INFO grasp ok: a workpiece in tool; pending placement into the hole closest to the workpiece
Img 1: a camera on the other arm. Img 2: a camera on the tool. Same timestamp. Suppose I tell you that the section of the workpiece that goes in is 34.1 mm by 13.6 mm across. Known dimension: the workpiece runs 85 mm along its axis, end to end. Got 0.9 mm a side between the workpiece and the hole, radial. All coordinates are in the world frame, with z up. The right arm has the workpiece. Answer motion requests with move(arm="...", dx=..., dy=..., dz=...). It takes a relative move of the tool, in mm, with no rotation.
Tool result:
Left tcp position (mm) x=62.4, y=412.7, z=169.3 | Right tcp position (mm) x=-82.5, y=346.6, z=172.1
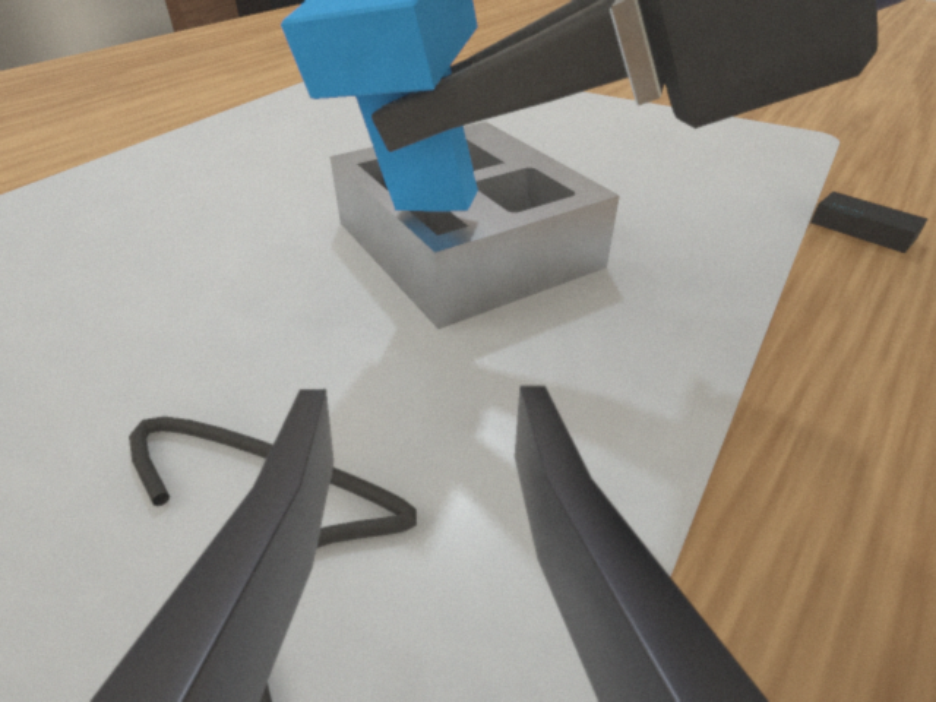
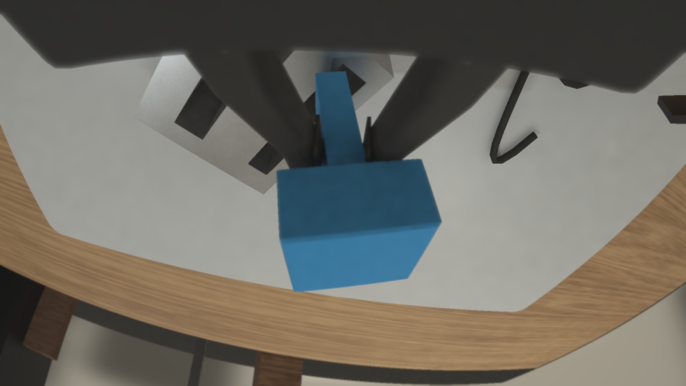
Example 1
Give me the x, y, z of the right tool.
x=-82.5, y=346.6, z=172.1
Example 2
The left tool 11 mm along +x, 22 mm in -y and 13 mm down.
move(arm="left", dx=11.0, dy=-22.0, dz=-13.0)
